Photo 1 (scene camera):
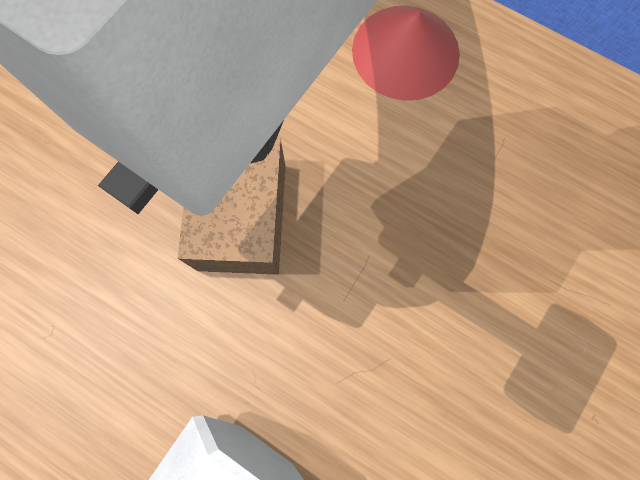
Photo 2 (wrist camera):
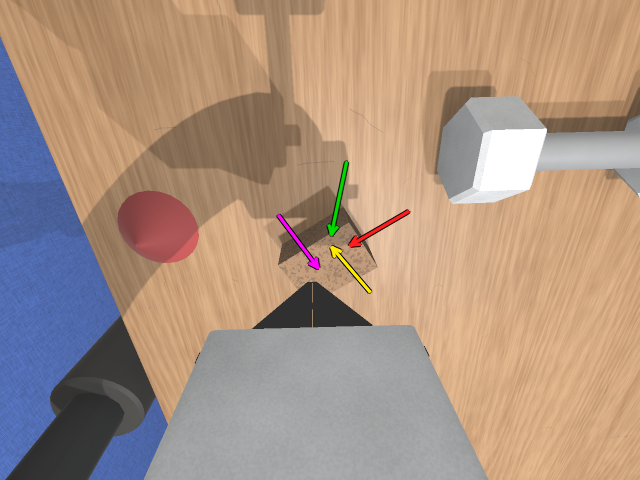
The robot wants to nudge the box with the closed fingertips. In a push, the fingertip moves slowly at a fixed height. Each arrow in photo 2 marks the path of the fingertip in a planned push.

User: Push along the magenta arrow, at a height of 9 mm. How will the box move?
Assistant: It slides, and turns counterclockwise by about 35° (seen from above).
